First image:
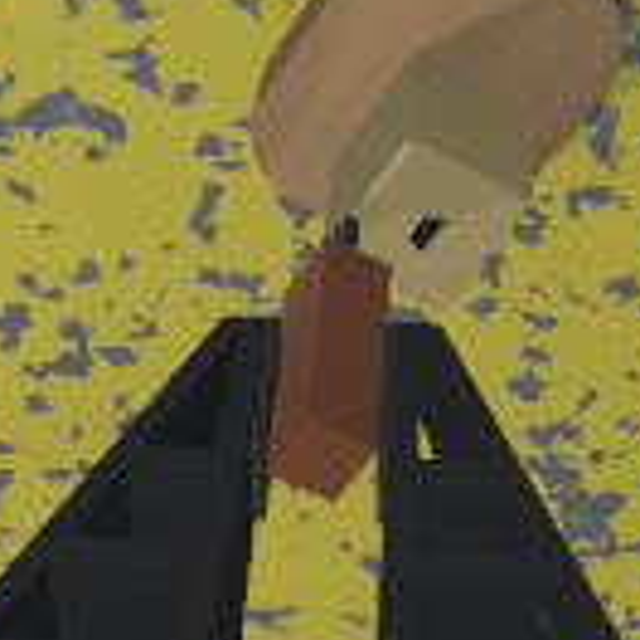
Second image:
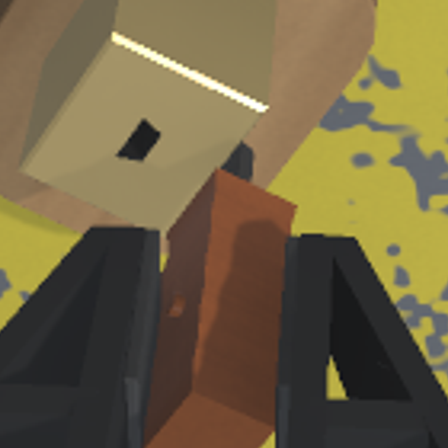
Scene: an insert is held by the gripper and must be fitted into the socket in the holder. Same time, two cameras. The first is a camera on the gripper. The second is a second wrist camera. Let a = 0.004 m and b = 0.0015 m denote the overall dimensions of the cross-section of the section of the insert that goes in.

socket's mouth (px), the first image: [425, 232]
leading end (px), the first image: [343, 227]
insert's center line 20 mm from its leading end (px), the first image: [329, 370]
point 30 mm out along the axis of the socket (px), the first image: [416, 458]
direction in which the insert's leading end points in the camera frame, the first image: [0.04, -0.55, 0.84]
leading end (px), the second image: [238, 156]
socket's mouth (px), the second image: [140, 142]
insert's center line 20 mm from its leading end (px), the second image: [219, 330]
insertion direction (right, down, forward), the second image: [0.04, -0.54, 0.84]
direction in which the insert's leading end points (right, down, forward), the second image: [0.05, -0.55, 0.84]
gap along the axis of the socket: 0.6 mm
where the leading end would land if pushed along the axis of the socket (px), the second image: [238, 152]
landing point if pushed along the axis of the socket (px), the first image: [344, 223]
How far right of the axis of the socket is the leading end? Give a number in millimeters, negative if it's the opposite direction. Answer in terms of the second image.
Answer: 8.3
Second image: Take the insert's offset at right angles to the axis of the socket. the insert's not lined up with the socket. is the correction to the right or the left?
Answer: to the left
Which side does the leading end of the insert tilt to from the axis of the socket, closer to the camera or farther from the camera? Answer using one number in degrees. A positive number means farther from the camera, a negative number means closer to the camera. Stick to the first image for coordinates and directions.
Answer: 0
